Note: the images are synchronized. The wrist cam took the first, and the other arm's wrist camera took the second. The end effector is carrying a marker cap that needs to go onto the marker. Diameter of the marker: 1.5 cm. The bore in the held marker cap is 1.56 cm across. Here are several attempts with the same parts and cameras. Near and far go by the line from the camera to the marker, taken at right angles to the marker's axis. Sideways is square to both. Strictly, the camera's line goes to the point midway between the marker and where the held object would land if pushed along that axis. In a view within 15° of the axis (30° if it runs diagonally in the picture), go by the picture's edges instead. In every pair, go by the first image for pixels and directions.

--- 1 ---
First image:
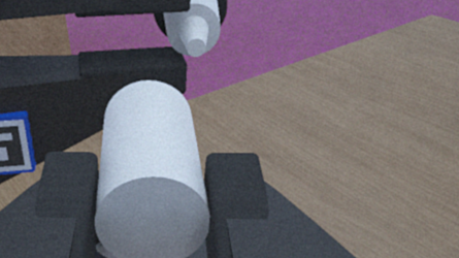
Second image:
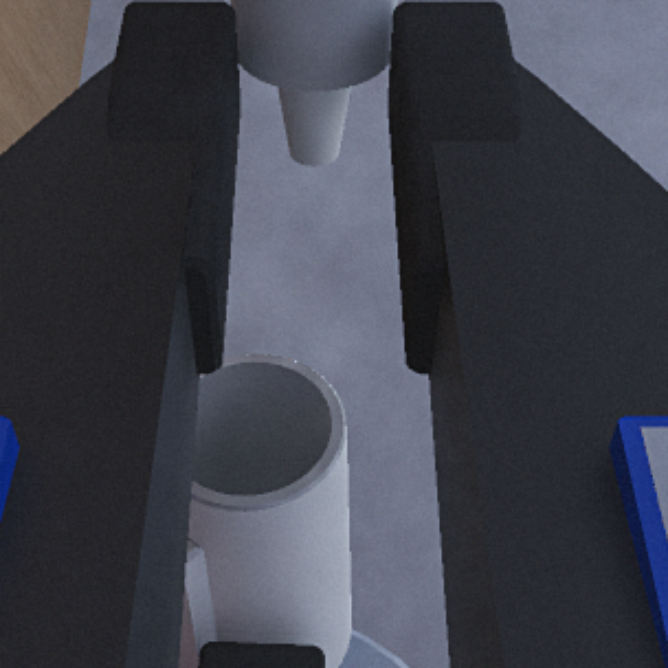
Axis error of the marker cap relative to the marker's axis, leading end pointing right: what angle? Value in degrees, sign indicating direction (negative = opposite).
-2

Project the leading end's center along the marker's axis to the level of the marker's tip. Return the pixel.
(148, 71)

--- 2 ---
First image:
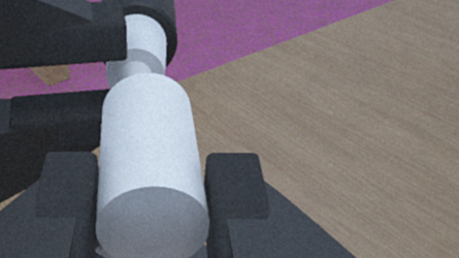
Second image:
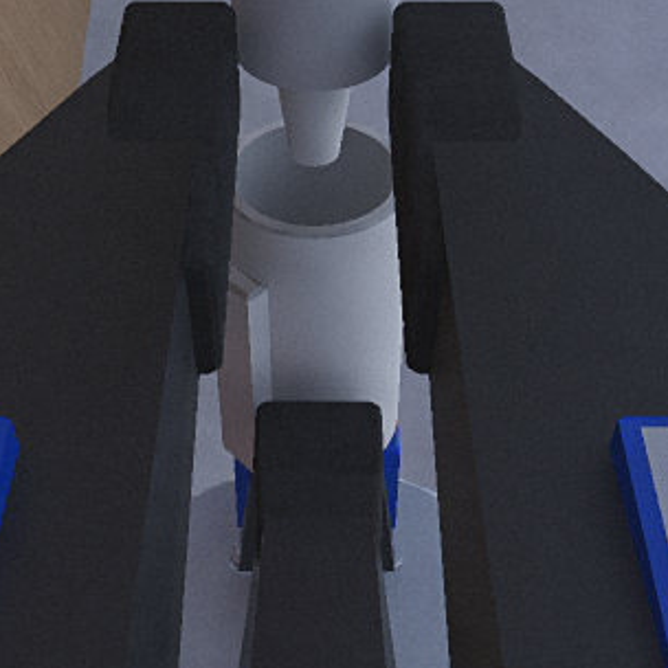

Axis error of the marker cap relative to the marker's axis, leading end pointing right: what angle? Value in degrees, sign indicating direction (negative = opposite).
-2

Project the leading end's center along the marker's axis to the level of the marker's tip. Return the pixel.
(146, 101)

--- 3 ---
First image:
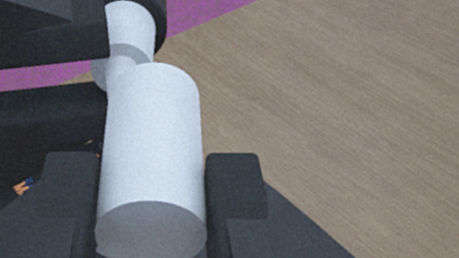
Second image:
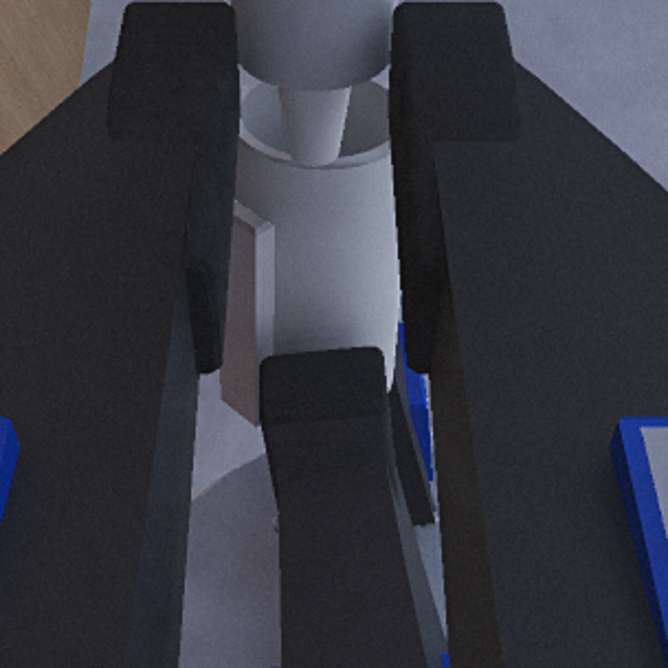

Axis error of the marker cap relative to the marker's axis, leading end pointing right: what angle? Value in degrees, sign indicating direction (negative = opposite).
1

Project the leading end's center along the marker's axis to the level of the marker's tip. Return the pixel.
(154, 98)

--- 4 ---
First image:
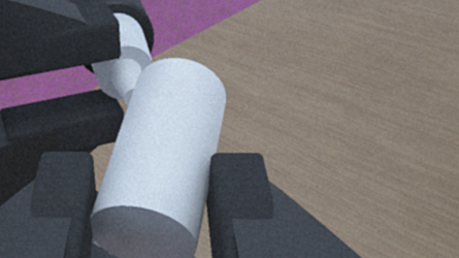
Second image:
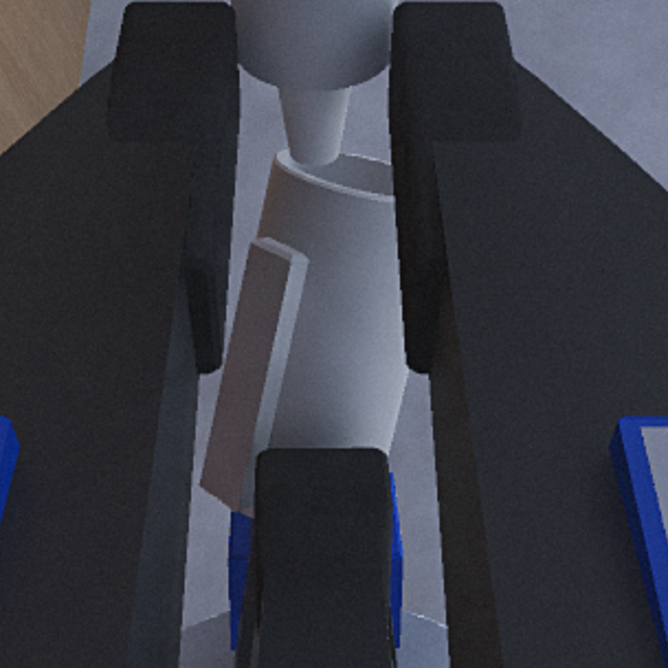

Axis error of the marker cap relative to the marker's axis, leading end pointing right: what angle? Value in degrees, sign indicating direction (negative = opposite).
27

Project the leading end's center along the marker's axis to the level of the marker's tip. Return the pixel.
(170, 73)
